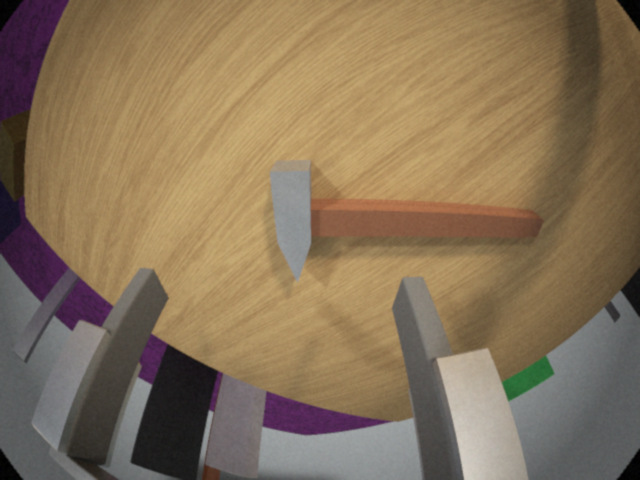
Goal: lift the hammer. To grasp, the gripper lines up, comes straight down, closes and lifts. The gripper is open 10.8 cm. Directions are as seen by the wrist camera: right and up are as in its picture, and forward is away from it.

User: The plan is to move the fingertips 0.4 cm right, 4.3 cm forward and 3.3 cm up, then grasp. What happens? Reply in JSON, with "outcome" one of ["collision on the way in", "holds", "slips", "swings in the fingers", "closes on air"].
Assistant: {"outcome": "closes on air"}
